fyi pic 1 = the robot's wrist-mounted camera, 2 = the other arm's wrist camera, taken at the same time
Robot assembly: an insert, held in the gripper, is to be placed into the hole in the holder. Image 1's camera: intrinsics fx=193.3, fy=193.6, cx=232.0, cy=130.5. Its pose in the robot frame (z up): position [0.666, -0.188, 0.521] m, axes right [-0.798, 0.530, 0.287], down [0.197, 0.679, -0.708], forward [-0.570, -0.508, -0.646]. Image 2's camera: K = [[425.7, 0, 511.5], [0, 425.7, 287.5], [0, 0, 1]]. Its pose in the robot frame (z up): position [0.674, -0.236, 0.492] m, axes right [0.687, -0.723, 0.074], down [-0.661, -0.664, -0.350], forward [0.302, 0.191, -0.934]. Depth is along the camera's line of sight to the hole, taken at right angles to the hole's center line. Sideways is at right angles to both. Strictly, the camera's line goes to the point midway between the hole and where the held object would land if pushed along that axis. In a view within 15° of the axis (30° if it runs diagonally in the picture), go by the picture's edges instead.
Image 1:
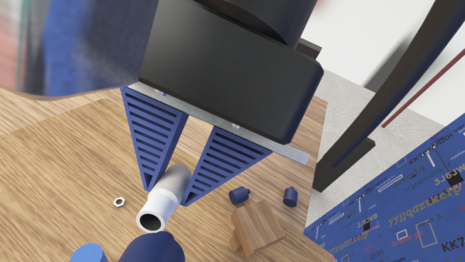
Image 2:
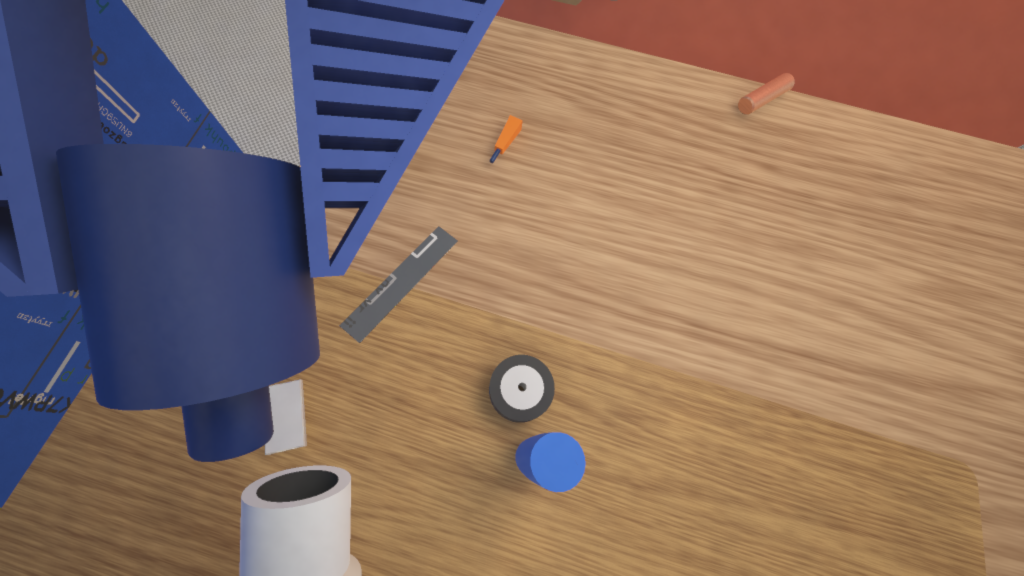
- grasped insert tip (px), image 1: [163, 240]
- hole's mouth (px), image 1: [150, 222]
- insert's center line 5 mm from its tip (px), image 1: [159, 250]
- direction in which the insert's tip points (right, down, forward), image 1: [-0.01, -0.23, 0.97]
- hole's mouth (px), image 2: [299, 484]
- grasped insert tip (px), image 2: [233, 443]
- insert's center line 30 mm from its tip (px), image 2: [204, 208]
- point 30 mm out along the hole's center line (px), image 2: [303, 254]
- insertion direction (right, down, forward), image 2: [-0.01, 1.00, -0.02]
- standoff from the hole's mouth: 5 mm
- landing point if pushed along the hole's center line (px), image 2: [232, 485]
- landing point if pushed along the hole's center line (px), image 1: [168, 229]
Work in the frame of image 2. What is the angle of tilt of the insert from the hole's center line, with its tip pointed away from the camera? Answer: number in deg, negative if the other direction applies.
7
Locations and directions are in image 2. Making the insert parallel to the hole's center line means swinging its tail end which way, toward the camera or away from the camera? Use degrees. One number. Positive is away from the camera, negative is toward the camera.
7
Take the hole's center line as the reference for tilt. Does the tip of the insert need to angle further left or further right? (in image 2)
Further left
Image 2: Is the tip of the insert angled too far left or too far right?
Too far right
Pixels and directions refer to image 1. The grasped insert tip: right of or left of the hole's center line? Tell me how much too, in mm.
right, 8 mm
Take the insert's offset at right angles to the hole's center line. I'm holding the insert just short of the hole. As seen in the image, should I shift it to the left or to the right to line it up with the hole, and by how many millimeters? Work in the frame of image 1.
To the left, 8 mm
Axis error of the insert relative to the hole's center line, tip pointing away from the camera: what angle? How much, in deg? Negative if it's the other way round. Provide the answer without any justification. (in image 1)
9
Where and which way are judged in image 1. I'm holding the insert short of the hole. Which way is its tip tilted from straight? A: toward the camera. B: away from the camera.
B
